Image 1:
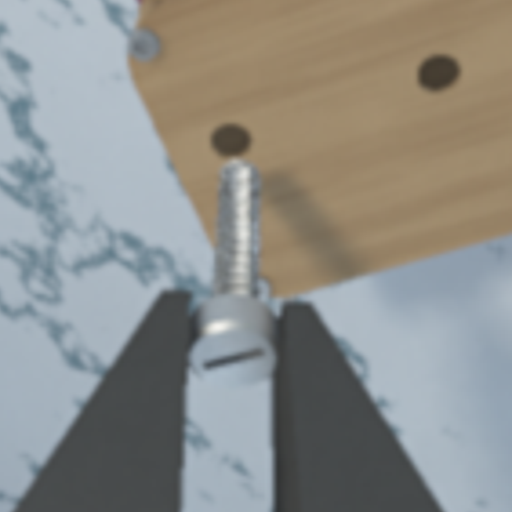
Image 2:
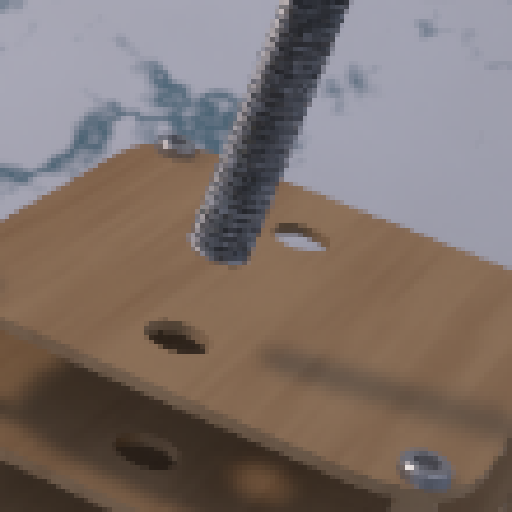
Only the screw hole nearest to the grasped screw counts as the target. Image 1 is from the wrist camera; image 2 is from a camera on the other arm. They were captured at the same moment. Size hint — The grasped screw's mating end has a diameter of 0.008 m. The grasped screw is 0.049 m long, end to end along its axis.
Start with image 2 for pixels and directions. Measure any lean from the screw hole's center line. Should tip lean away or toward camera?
toward

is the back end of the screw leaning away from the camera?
no

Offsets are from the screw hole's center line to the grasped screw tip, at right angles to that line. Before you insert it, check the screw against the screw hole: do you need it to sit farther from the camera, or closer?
Closer

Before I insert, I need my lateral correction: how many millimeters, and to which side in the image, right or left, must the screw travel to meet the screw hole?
2 mm, left

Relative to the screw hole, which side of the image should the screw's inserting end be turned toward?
Right

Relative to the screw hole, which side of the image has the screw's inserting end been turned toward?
Left
